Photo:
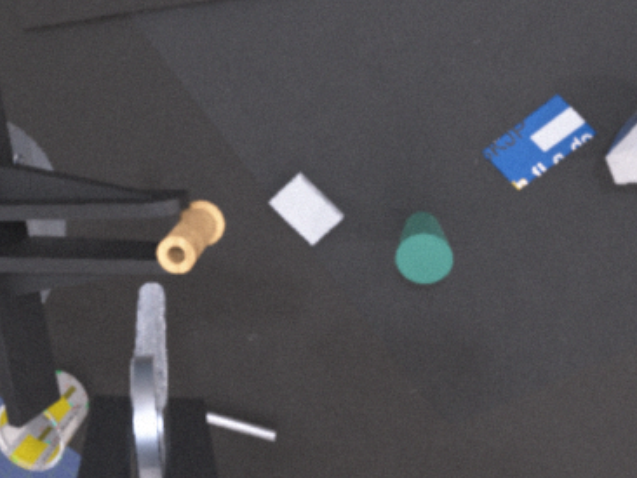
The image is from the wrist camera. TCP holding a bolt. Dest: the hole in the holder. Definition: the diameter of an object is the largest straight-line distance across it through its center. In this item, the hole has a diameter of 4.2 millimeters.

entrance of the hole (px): (176, 255)
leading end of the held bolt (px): (151, 293)
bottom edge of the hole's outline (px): (175, 264)
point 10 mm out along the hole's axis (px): (163, 271)
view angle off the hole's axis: 24.4°
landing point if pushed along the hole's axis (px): (206, 223)
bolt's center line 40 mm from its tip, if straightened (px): (40, 437)
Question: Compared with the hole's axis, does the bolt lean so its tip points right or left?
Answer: left
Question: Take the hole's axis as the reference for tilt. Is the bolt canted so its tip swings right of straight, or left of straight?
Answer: Left
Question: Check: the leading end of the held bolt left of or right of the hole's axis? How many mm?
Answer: right, 6 mm
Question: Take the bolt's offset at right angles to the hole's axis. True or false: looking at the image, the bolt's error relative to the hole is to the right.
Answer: True
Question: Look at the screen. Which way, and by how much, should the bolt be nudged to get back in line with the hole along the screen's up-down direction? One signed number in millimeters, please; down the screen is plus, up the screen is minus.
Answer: +8 mm
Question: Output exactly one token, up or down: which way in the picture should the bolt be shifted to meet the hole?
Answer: down
